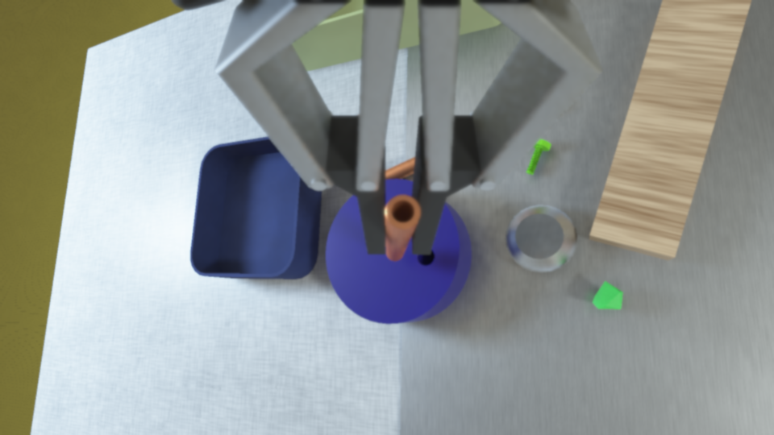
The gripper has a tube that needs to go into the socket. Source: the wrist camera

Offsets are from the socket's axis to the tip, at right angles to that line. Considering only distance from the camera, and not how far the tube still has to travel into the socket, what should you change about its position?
Move it closer to the camera
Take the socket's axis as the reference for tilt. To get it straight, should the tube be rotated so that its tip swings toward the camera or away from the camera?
Toward the camera
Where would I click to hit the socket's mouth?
[425, 256]
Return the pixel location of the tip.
[394, 252]
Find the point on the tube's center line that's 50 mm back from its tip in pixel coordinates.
[396, 242]
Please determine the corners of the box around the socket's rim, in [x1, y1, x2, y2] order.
[417, 247, 434, 265]
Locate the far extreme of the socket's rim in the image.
[417, 254]
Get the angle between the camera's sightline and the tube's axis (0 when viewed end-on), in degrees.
5.5°
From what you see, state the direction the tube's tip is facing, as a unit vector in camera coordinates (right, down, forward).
[0.00, 0.18, 0.98]
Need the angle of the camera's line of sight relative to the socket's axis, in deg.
19.7°
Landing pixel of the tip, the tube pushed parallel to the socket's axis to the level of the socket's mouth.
[402, 254]
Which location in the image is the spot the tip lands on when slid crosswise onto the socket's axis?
[418, 254]
